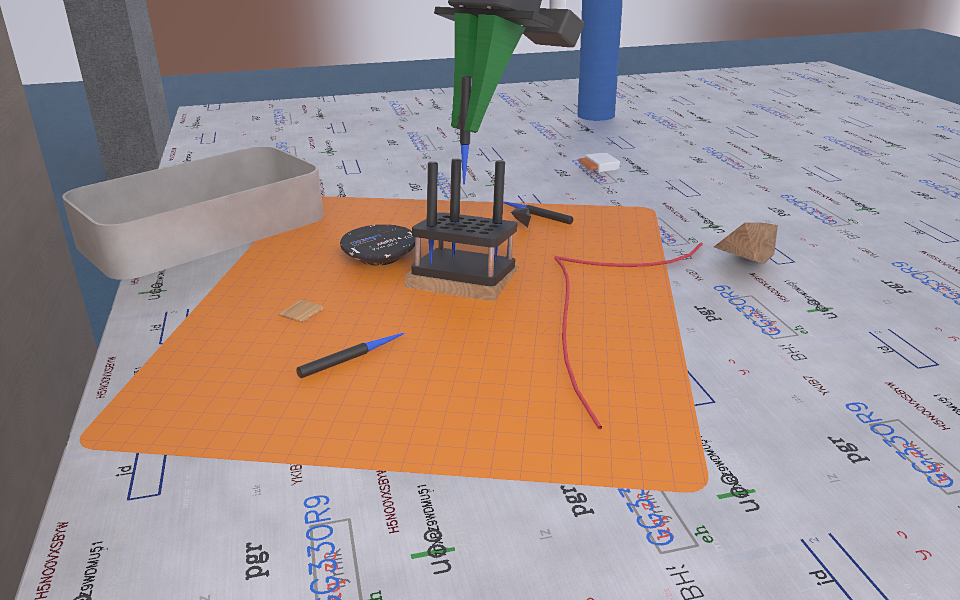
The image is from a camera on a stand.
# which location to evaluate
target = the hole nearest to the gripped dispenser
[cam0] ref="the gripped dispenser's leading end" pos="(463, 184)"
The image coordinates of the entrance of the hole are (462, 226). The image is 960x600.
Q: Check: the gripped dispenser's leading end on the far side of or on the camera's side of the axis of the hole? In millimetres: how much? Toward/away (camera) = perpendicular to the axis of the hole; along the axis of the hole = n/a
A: Unclear from this view: somewhere between 12 mm to the camera's side and 2 mm to the far side. I'd look again from closer, or from another side.
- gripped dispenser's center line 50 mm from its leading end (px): (465, 124)
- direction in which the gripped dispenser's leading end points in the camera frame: [-0.03, 0.94, 0.34]
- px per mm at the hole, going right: 1.2
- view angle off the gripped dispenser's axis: 78°
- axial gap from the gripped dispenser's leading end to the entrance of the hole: 36 mm
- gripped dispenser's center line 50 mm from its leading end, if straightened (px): (465, 124)
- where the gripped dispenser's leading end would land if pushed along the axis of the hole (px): (462, 226)
